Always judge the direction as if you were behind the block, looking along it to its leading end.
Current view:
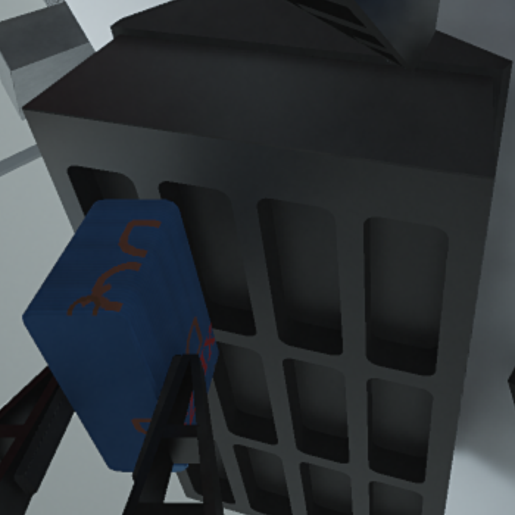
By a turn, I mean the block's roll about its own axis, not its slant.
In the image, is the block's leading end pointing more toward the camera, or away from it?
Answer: away
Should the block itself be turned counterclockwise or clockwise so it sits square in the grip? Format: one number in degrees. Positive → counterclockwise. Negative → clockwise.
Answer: 0.0
